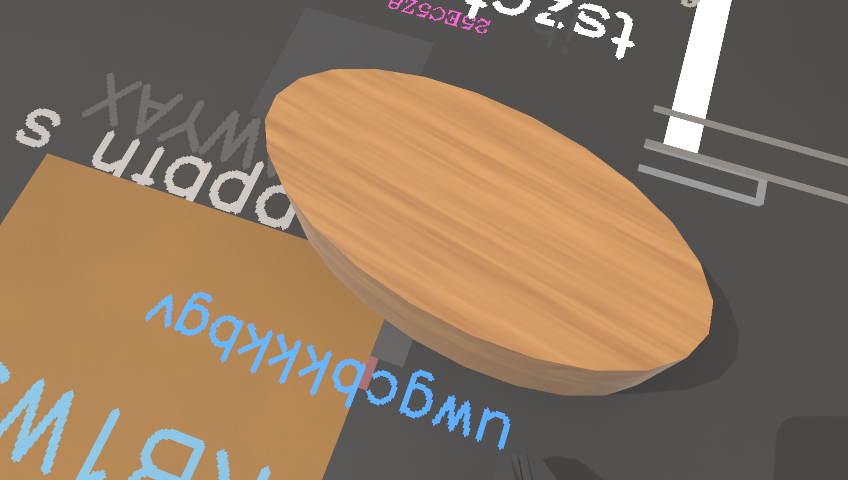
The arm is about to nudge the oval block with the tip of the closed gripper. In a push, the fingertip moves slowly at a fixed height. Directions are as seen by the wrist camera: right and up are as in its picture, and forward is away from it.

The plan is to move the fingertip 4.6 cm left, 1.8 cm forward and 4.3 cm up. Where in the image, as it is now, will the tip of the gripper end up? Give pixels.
(299, 255)

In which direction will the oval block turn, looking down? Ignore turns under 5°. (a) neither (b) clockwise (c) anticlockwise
a

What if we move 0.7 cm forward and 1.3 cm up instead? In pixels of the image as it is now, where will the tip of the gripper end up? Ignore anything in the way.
(511, 401)
